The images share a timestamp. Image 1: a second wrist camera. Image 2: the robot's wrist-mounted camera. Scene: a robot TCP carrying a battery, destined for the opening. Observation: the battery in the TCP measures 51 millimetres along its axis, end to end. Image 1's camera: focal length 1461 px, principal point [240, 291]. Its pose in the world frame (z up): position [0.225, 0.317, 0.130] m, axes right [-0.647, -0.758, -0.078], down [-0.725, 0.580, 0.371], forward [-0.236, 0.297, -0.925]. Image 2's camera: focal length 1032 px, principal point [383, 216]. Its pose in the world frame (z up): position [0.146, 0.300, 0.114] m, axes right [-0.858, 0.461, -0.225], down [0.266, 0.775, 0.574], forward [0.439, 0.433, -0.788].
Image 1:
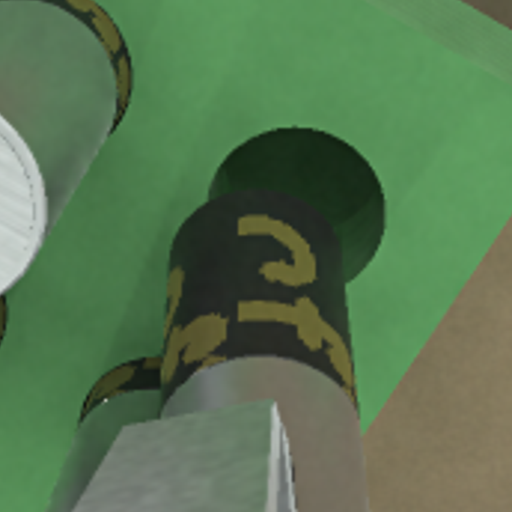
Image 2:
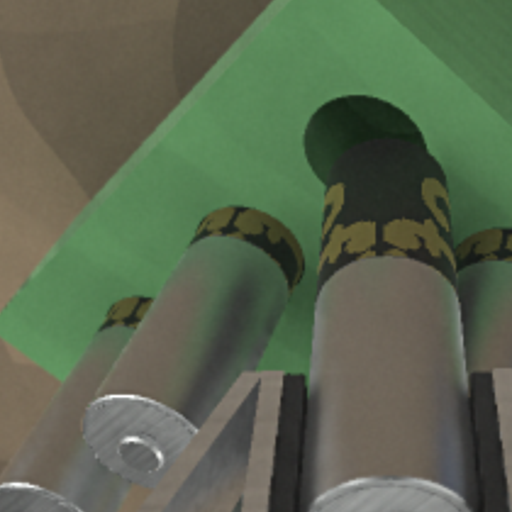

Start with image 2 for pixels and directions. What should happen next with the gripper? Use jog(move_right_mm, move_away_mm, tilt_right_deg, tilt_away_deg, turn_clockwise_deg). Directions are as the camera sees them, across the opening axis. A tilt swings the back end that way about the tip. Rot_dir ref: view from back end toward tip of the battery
jog(-4.0, -2.7, -12, 6, 0)
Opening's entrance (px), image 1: [295, 214]
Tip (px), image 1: [255, 261]
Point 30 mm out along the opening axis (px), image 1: [274, 366]
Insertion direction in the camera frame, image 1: [0.08, -0.37, 0.93]
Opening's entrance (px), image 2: [365, 151]
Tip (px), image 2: [386, 189]
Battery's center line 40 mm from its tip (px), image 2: [388, 445]
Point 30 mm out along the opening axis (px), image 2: [288, 320]
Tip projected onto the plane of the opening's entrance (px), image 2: [389, 182]
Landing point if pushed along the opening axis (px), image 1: [256, 254]

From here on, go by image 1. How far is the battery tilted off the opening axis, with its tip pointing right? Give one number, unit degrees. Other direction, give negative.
-6.2

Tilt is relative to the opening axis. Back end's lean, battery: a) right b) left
a
